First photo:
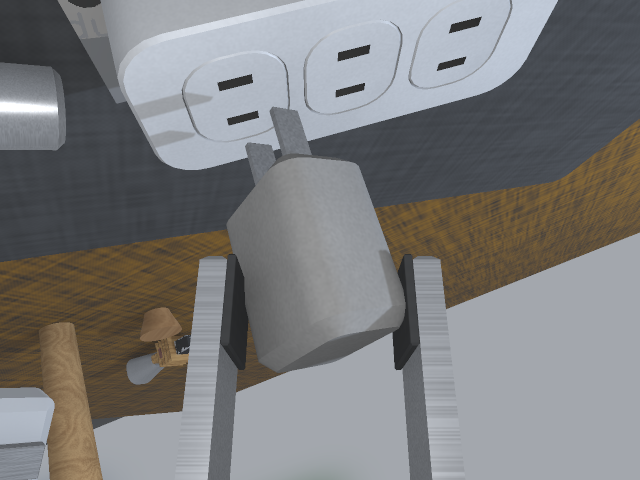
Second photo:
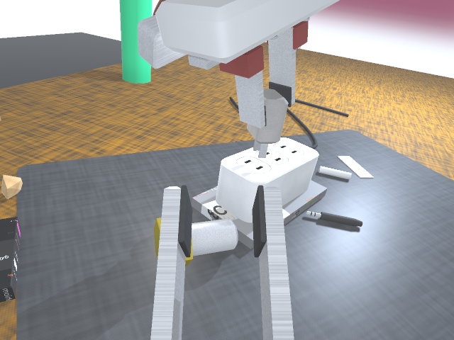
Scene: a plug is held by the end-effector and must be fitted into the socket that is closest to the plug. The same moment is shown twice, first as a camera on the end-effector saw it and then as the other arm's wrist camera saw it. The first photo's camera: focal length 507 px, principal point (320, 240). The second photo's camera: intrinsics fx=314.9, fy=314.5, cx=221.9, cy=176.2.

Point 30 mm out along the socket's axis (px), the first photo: (276, 213)
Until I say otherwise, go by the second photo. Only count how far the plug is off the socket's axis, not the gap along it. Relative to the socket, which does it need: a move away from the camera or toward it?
toward
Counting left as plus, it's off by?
-2.7 mm
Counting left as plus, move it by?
2.7 mm
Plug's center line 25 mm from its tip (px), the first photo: (298, 225)
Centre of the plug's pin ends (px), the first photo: (270, 127)
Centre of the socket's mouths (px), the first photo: (239, 101)
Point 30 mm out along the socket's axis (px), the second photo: (260, 131)
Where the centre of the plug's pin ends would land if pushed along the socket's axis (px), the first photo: (259, 96)
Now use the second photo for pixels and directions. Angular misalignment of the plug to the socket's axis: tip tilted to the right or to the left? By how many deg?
1° right
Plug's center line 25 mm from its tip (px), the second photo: (264, 126)
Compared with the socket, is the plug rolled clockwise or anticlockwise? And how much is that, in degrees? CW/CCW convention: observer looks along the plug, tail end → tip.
32° clockwise
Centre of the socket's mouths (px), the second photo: (253, 164)
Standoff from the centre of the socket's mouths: 8.9 mm
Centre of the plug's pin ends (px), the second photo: (259, 154)
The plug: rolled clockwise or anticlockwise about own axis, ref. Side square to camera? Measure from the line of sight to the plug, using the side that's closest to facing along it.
Anticlockwise
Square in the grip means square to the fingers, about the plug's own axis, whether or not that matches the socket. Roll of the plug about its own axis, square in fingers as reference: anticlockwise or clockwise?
Clockwise
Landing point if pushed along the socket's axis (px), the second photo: (257, 163)
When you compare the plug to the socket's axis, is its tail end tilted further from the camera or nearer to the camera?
Nearer
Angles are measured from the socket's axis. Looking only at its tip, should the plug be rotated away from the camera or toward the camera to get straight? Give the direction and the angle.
Toward the camera, 2°
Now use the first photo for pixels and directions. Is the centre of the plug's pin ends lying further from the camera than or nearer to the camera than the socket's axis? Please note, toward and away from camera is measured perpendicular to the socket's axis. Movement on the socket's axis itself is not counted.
Further
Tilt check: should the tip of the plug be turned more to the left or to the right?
left
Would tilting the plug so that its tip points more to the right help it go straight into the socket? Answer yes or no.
no
